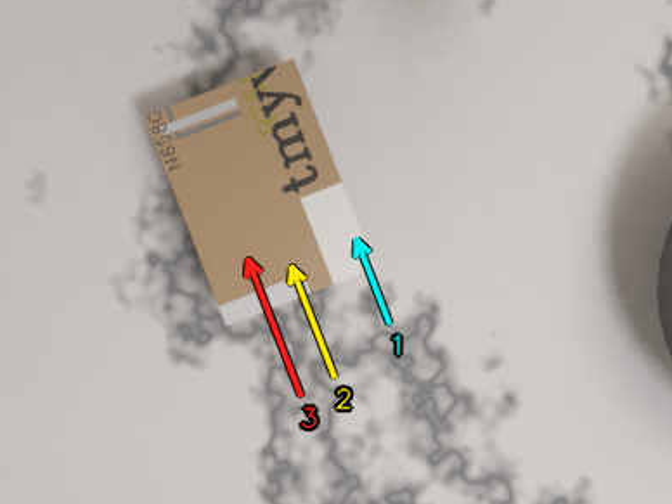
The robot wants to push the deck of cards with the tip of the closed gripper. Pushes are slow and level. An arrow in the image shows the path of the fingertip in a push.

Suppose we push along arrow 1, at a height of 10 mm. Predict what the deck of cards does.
It slides, and turns counterclockwise by about 15° (seen from above).
